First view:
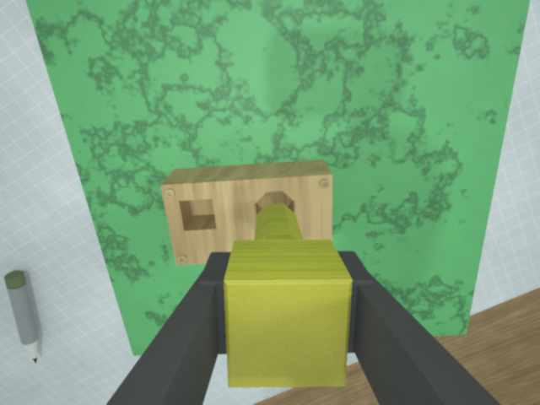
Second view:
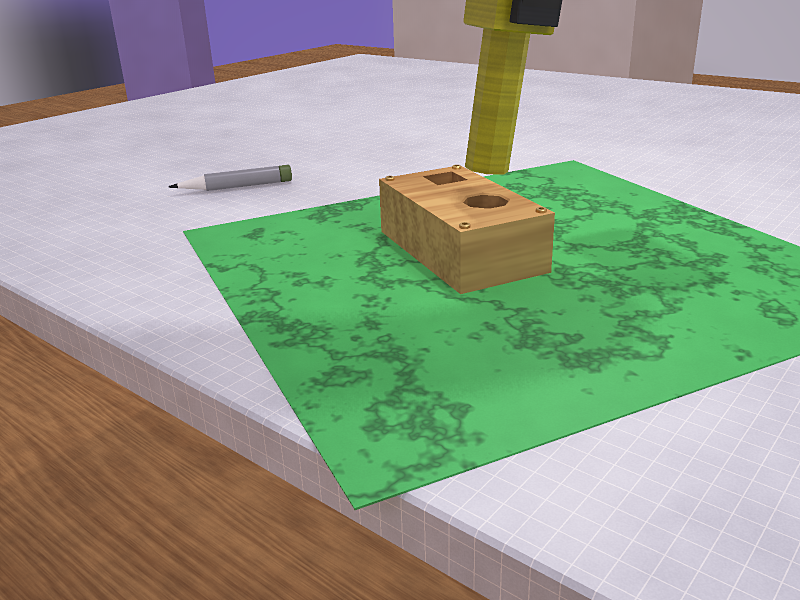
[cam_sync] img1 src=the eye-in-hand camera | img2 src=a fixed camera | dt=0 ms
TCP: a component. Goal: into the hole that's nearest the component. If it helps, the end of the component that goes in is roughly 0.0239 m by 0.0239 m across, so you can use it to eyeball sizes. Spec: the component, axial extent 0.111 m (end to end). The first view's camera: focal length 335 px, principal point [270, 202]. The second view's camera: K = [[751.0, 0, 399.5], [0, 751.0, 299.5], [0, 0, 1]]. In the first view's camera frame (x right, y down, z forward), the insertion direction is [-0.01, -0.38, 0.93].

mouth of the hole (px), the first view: [275, 210]
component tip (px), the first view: [276, 222]
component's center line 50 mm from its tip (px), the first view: [279, 254]
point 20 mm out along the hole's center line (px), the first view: [276, 223]
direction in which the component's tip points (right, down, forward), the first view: [-0.01, -0.24, 0.97]
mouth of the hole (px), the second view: [485, 200]
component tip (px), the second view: [486, 169]
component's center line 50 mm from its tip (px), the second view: [499, 81]
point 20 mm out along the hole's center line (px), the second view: [486, 167]
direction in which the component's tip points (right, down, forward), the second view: [-0.10, 0.91, 0.40]
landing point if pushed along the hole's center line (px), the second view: [485, 200]
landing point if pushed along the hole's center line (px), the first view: [275, 210]
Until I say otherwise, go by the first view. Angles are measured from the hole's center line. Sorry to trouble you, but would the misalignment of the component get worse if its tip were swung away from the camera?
Yes
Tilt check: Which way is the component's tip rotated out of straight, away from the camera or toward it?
The tip is rotated 8° away from the camera.
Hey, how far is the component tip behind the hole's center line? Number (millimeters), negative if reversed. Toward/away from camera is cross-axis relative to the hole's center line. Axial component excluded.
-0.2
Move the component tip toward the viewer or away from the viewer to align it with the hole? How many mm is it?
away, 0.2 mm
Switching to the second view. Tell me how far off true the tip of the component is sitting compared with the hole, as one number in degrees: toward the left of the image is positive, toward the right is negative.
7°
